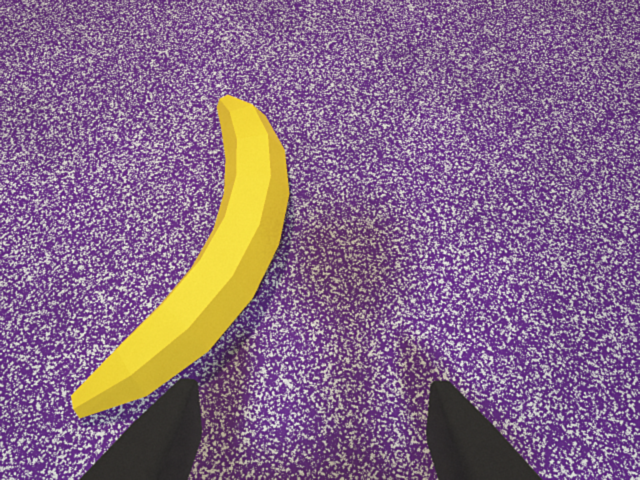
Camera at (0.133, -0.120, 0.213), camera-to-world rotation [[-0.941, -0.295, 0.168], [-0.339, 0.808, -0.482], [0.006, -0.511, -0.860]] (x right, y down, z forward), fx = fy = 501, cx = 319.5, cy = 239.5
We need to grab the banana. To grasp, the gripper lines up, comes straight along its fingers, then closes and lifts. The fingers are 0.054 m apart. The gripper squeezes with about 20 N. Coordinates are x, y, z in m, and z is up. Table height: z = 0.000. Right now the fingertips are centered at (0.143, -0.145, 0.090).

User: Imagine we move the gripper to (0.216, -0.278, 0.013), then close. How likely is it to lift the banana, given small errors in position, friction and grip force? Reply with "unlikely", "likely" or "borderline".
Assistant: likely

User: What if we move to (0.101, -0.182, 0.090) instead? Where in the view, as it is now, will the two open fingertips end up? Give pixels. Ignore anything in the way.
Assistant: (409, 322) and (617, 323)

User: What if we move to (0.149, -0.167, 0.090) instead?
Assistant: (216, 314) and (423, 316)

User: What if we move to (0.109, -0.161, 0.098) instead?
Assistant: (360, 382) and (597, 384)
